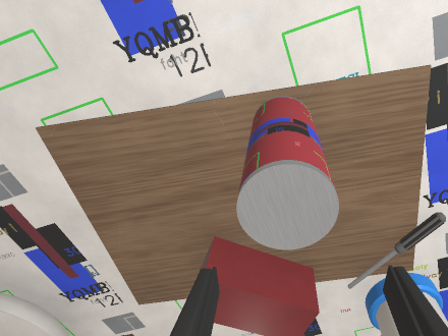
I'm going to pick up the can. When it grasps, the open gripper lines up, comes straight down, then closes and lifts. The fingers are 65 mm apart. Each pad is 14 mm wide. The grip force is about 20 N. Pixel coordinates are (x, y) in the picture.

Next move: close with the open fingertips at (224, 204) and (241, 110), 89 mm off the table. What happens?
It slips out as the fingers close.
